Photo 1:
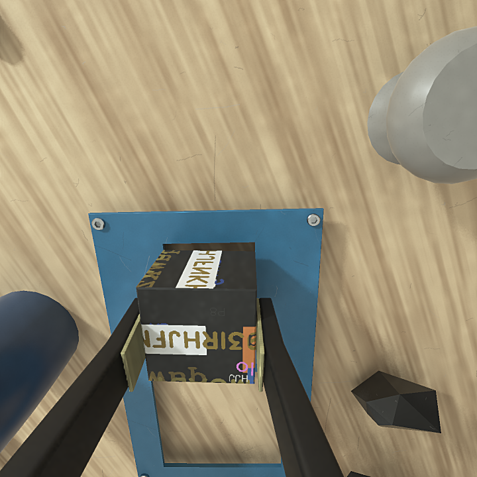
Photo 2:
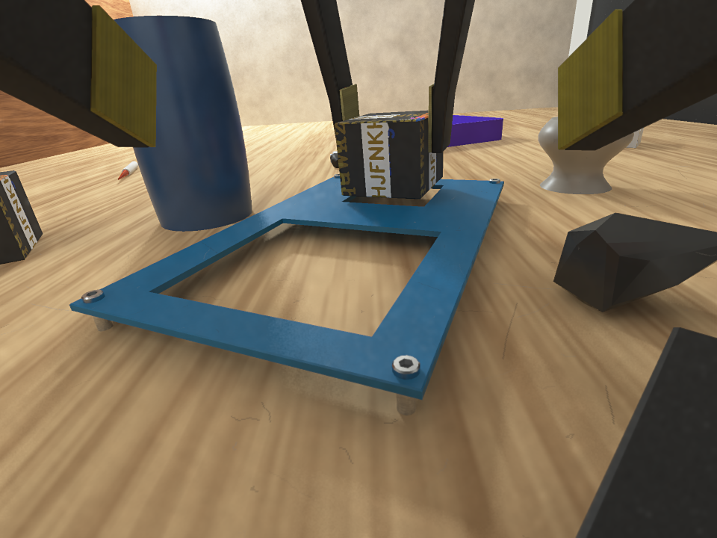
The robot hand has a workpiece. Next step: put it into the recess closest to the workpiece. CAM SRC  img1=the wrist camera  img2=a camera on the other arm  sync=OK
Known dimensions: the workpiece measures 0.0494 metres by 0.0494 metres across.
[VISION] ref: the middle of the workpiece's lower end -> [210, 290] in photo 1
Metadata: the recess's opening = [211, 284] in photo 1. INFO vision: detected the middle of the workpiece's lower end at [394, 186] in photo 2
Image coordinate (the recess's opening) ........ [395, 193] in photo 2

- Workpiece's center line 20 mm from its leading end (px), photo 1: [205, 310]
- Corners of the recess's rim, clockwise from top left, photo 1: [162, 243], [255, 242], [255, 322], [171, 323]
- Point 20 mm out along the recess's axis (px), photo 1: [206, 302]
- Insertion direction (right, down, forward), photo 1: [0.02, -0.31, 0.95]
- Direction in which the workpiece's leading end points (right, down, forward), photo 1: [0.04, -0.34, 0.94]
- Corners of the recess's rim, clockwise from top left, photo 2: [341, 201], [372, 182], [443, 185], [424, 206]
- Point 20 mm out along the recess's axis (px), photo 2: [394, 161]
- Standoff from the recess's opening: 4.6 mm
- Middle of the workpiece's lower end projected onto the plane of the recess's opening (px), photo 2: [394, 193]
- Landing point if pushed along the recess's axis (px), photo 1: [211, 286]
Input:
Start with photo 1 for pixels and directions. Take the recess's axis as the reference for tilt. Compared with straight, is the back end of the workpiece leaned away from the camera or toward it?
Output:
Away from the camera
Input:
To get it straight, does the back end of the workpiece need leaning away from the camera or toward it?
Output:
Toward the camera
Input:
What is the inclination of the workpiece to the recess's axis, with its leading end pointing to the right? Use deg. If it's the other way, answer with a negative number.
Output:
0
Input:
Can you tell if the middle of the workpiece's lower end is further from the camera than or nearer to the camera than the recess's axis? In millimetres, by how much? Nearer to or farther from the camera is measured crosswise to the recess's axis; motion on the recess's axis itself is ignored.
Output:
Further, 1.3 mm
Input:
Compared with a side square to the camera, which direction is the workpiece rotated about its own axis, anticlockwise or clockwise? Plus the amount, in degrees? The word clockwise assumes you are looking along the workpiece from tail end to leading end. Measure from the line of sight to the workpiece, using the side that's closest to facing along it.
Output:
Anticlockwise, 14°
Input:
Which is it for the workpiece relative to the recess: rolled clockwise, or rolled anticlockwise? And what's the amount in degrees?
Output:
Clockwise, 1°
